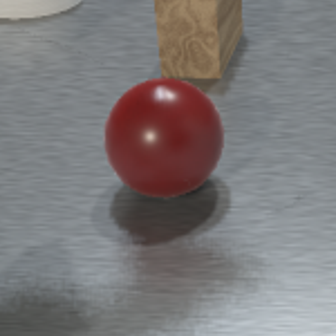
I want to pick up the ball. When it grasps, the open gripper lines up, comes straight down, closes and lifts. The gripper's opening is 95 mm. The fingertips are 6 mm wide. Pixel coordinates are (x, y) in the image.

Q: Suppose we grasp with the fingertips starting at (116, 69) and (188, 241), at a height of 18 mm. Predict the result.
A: It's held firmly, and lifts cleanly.
